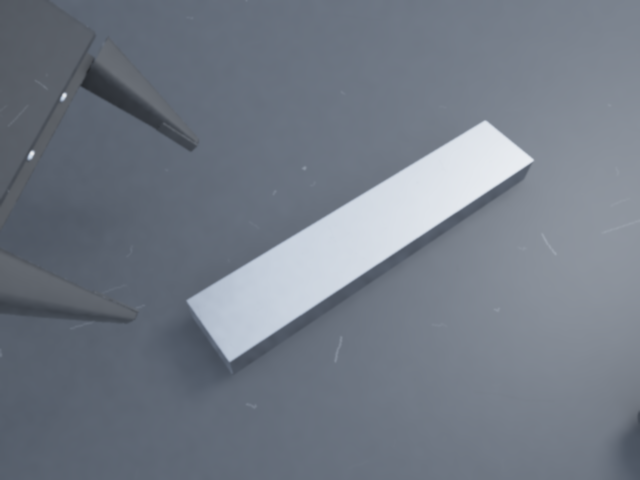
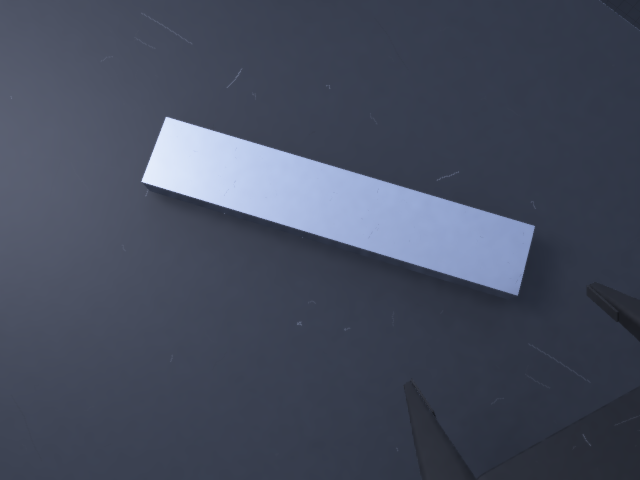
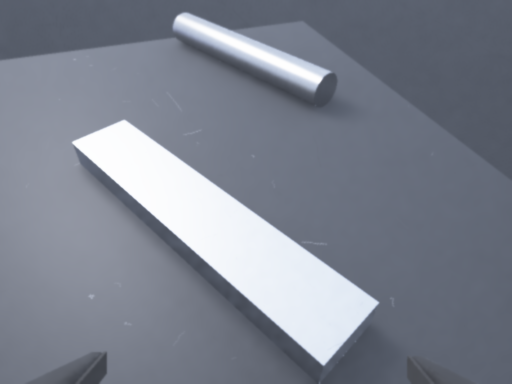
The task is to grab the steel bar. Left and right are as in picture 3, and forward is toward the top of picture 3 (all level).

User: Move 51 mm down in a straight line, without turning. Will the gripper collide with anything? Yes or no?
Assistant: Yes
